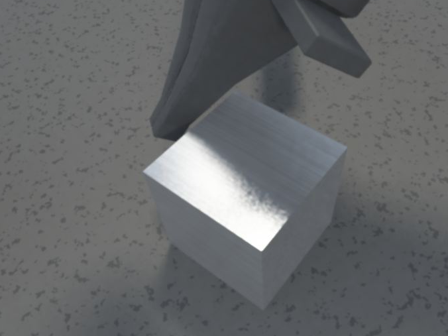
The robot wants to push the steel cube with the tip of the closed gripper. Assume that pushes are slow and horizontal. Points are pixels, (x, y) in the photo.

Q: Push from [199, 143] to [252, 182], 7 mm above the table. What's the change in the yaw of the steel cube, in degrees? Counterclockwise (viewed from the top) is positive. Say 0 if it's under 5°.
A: -31
